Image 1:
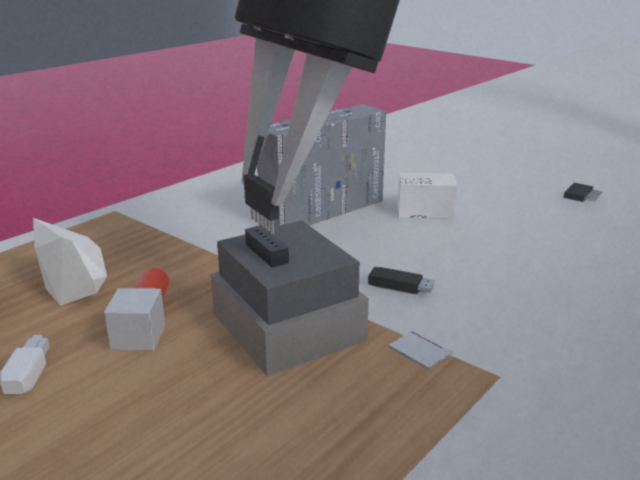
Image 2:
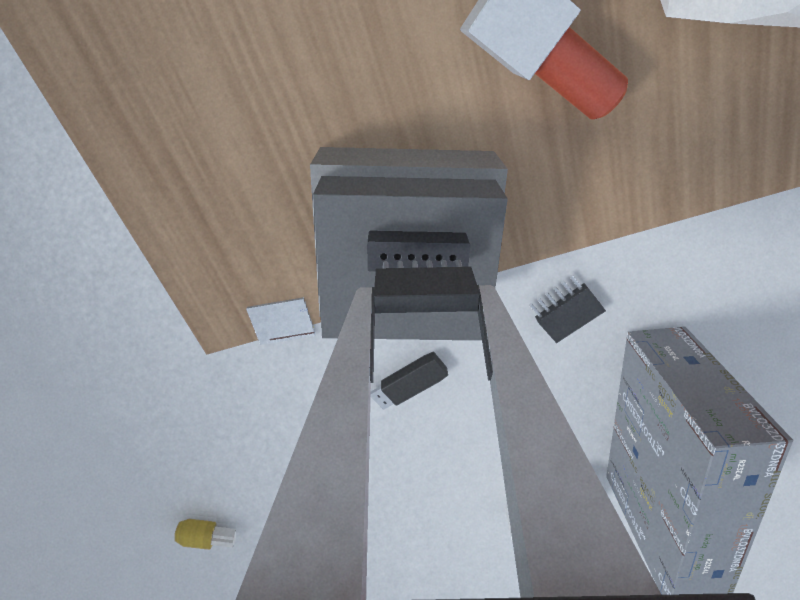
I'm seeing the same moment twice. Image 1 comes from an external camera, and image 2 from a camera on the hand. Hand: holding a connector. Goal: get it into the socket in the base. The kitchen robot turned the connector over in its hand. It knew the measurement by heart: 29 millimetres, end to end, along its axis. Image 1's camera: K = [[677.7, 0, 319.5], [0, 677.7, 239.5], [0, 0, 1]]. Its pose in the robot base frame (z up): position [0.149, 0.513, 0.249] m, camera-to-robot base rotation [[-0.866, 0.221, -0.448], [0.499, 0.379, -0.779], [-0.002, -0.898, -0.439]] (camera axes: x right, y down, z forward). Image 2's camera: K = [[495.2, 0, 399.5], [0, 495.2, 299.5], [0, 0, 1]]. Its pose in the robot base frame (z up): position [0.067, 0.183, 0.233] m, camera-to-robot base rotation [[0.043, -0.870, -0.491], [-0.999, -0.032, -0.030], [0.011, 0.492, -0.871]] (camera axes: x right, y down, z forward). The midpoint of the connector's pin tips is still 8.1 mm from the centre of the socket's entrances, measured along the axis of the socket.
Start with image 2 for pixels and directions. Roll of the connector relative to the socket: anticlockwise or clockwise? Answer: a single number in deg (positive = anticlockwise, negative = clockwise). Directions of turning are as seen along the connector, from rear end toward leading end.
+2
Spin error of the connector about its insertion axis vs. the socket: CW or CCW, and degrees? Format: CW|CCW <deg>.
CCW 2
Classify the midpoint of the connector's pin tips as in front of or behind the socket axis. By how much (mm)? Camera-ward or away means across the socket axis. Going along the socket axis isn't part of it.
1.6 mm in front
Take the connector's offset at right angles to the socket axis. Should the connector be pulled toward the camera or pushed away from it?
pushed
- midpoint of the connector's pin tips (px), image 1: x=262, y=225
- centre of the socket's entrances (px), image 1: x=266, y=237
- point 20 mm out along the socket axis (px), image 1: x=264, y=207
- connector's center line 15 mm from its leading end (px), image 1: x=261, y=203
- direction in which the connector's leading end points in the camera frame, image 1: [0.00, 0.90, 0.44]
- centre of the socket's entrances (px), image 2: x=418, y=257
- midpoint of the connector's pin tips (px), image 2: x=422, y=262
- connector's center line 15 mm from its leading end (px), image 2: x=424, y=282
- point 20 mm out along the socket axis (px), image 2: x=420, y=282
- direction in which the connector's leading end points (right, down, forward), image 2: [-0.01, -0.49, 0.87]
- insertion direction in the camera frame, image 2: [-0.01, -0.49, 0.87]
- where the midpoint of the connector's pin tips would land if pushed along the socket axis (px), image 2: x=420, y=253
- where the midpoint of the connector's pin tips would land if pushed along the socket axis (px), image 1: x=262, y=238
